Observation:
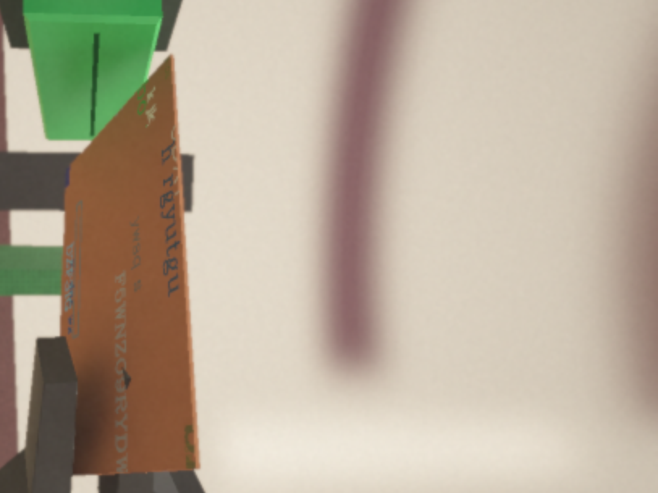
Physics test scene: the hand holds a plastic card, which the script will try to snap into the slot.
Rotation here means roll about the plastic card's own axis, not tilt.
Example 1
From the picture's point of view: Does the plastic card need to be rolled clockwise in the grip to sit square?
No

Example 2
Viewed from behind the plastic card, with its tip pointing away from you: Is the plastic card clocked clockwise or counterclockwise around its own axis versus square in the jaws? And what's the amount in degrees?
Clockwise, 18.1°

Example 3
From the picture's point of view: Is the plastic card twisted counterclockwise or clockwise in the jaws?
Clockwise

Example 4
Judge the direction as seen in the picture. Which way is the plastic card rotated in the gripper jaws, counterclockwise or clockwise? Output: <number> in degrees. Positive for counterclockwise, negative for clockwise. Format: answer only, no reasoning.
-18.1
